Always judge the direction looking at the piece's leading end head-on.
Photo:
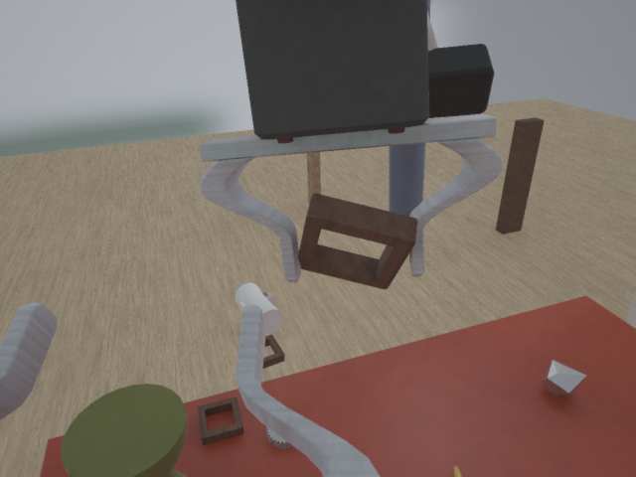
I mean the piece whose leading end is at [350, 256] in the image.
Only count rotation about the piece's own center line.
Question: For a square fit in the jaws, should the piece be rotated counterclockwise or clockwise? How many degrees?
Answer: Counterclockwise, 17°
